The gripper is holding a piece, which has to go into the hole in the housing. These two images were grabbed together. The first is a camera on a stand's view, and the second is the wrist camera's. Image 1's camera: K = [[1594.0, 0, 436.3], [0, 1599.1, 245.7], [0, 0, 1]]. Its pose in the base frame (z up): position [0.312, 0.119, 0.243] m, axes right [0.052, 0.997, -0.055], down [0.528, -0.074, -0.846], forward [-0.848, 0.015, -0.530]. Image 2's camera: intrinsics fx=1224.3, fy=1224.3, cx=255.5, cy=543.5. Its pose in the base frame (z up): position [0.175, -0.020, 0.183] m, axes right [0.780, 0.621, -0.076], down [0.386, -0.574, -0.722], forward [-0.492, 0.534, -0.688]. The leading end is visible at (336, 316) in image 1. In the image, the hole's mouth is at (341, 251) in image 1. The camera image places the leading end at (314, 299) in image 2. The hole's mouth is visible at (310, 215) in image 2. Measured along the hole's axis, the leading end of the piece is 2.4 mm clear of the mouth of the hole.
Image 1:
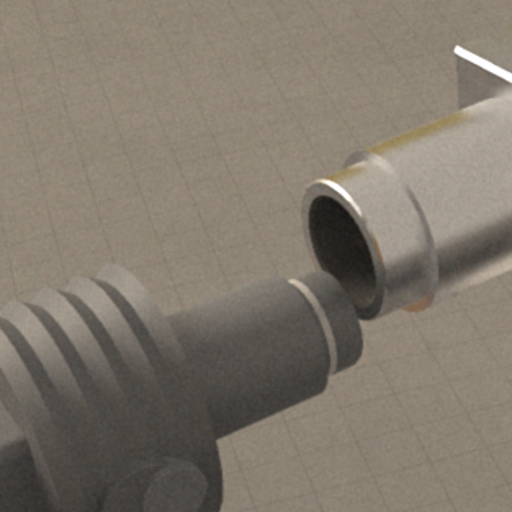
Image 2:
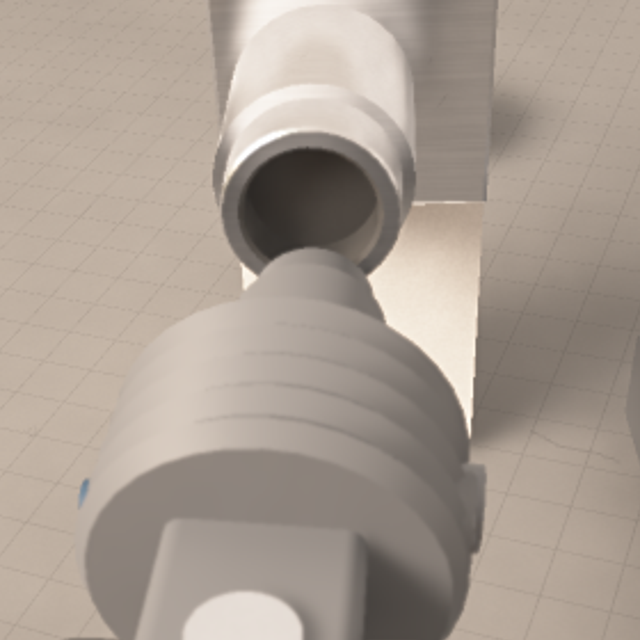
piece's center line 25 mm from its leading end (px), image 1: (212, 369)
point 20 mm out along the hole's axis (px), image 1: (243, 294)
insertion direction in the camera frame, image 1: [0.80, -0.35, 0.48]
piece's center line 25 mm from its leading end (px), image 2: (297, 400)
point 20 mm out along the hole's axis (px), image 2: (302, 290)
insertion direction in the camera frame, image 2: [0.08, -0.69, 0.72]
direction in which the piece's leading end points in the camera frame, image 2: [0.12, -0.69, 0.71]
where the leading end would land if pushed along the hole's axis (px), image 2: (315, 290)
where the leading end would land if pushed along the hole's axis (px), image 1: (347, 311)

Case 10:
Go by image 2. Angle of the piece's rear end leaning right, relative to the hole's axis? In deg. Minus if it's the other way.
-2

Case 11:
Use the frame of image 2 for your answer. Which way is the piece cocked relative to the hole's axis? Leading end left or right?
right

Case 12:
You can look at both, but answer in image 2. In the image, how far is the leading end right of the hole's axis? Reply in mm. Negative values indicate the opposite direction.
2

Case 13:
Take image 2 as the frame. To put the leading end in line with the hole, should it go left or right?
left

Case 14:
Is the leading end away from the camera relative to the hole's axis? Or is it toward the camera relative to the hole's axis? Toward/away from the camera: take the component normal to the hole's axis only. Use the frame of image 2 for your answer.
away

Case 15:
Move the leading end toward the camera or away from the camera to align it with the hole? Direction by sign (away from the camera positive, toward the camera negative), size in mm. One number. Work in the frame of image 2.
-12
